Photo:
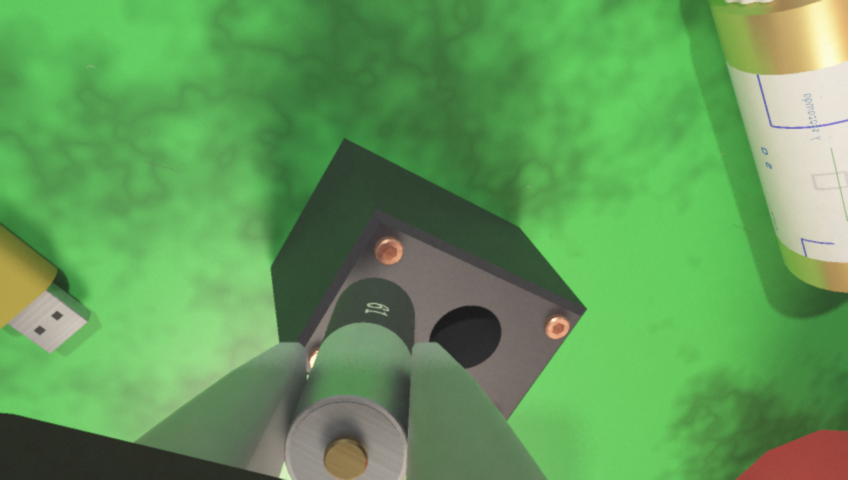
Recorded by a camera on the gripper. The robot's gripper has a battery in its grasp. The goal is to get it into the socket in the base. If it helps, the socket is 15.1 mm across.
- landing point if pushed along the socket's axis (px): (366, 292)
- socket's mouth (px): (465, 338)
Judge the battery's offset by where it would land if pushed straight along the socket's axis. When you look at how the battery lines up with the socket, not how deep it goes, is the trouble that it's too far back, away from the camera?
No
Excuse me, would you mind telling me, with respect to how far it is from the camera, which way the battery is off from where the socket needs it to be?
Too near the camera
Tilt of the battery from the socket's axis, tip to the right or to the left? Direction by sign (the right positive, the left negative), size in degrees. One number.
8
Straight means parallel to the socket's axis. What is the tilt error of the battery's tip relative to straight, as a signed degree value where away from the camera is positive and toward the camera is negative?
+17°
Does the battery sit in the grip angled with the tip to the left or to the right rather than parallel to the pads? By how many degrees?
0°
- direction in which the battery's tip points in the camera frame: [0.00, -0.22, 0.98]
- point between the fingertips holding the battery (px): (359, 369)
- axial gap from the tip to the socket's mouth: 8.4 mm
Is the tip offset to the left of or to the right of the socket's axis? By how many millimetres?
13.9 mm left
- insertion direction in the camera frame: [-0.23, -0.43, 0.87]
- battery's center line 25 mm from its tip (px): (363, 370)
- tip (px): (374, 315)
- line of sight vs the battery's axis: 19°
